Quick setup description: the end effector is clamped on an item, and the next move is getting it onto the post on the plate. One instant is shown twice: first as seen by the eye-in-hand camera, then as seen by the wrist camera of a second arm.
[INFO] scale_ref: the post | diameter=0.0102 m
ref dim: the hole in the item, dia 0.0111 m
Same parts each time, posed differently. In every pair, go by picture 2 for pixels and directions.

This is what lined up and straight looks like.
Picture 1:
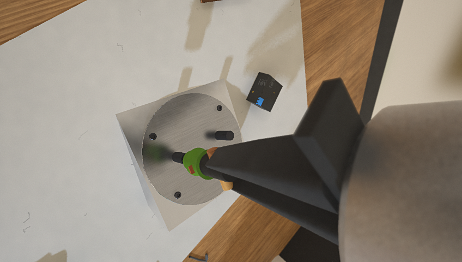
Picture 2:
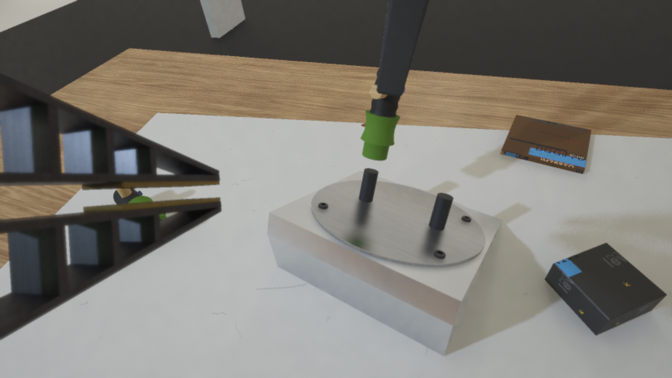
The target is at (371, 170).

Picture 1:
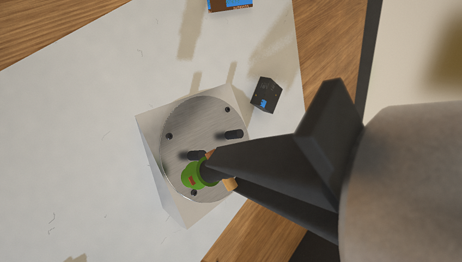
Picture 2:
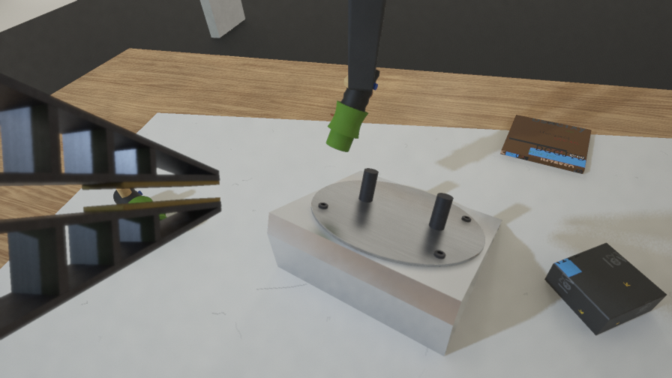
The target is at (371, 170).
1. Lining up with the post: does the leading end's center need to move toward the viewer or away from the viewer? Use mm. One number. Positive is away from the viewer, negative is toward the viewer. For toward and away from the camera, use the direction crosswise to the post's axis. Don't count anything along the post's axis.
-3.9
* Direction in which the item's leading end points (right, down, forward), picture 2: [-0.35, 0.89, 0.28]

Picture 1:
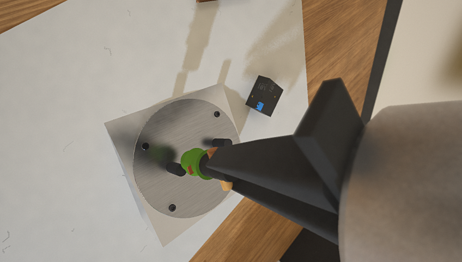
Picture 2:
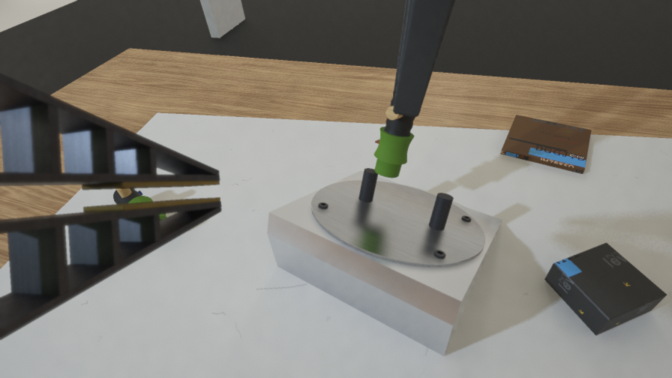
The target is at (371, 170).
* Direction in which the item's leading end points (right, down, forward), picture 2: [-0.18, 0.89, 0.43]
